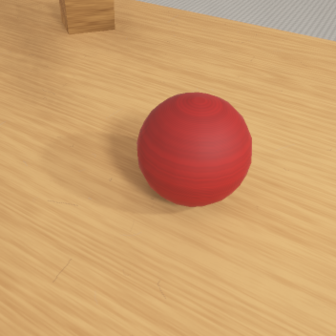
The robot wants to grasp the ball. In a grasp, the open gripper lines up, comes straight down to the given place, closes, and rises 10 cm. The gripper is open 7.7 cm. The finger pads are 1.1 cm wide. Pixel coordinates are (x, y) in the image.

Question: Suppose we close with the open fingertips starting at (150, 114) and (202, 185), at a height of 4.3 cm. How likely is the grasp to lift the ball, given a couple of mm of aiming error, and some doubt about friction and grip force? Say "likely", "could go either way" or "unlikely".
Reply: likely
